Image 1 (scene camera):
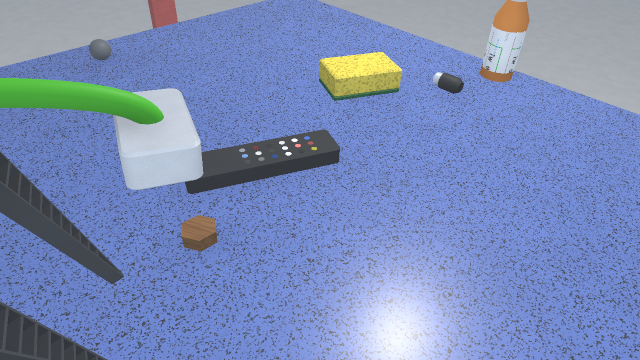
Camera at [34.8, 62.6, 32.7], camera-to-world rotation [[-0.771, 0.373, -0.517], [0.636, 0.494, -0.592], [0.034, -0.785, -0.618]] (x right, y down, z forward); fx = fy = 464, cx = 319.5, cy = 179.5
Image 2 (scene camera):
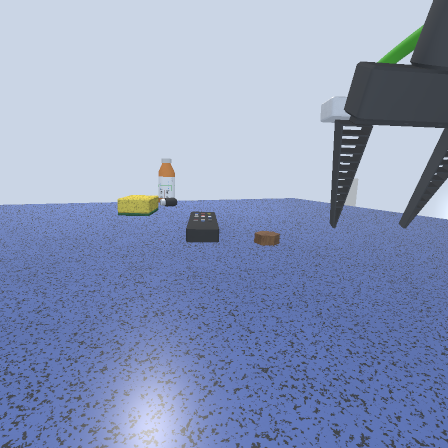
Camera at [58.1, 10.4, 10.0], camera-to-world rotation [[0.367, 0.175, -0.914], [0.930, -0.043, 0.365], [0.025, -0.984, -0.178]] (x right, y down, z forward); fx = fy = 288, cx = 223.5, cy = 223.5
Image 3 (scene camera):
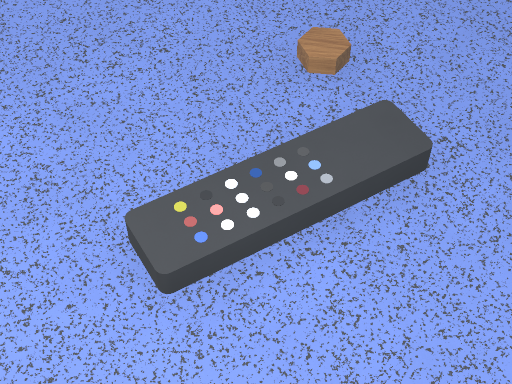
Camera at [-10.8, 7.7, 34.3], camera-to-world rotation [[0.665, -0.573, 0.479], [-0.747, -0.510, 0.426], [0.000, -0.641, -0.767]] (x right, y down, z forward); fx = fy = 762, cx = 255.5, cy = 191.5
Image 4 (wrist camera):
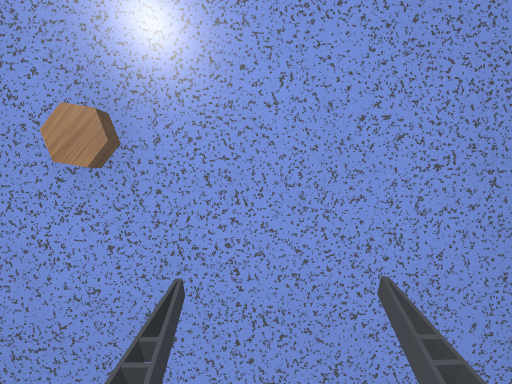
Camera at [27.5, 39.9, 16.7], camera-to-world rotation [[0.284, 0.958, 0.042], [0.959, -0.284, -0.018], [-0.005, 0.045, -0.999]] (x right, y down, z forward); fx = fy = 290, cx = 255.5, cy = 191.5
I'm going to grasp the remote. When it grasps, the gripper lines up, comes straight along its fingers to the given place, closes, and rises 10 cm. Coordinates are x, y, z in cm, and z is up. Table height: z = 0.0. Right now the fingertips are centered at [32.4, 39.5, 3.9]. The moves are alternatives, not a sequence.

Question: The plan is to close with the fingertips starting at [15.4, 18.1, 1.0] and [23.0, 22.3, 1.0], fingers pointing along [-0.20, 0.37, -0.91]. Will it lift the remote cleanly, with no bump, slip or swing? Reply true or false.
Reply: false

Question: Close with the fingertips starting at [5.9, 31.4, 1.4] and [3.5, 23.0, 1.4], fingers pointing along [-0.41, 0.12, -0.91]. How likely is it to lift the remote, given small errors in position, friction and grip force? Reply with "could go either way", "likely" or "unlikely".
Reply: likely

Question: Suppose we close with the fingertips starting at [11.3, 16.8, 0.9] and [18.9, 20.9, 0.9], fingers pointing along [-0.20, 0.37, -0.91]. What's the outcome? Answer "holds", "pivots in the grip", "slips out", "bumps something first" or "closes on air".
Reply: bumps something first

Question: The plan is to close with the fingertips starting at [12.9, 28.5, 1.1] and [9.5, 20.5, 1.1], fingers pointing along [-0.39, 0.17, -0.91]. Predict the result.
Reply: It's held firmly, and lifts cleanly.

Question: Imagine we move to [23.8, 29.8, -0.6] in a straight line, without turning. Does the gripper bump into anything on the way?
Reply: Yes

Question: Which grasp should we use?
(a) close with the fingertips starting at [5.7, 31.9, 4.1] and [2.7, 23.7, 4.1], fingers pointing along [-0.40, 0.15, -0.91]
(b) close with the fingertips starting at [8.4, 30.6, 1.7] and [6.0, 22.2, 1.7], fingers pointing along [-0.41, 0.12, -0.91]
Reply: (b)

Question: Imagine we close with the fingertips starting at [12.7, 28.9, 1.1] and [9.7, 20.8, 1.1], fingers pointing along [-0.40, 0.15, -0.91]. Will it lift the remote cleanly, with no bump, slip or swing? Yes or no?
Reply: Yes

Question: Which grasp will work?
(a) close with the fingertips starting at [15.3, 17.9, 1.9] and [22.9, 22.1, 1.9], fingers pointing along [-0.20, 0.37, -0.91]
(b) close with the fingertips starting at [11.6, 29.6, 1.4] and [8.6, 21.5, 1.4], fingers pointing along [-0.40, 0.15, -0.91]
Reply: (b)

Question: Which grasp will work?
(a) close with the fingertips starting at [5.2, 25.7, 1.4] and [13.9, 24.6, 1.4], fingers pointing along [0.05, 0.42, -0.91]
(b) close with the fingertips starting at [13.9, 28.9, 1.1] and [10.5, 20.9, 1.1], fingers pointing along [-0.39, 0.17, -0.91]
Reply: (b)
